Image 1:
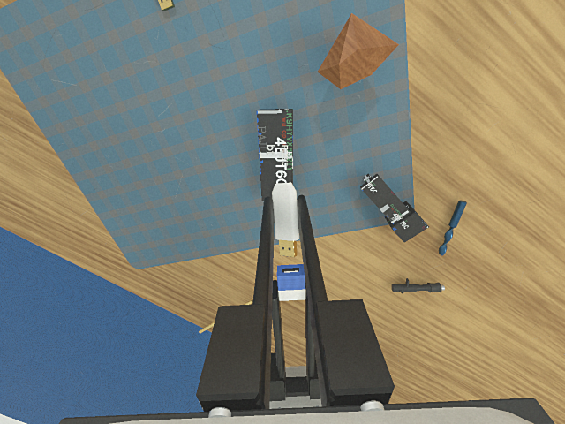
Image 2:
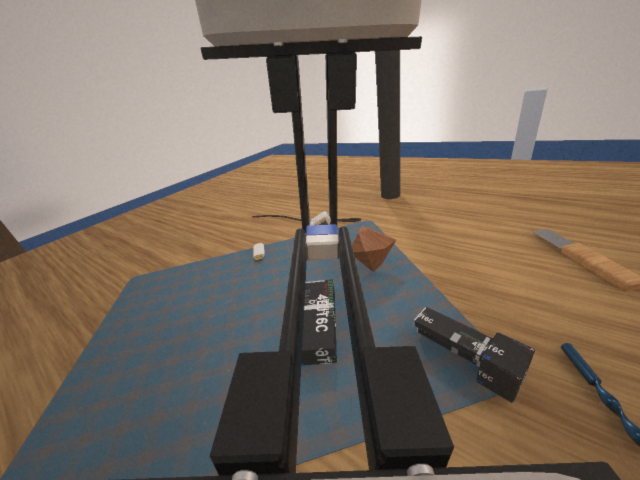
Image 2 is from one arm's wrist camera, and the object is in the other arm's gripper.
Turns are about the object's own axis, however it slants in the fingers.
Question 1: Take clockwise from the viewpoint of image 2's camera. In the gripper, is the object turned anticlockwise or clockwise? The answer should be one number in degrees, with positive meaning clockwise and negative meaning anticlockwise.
-31.0
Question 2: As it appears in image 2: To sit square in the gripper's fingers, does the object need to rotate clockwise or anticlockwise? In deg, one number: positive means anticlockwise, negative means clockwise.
-31.0
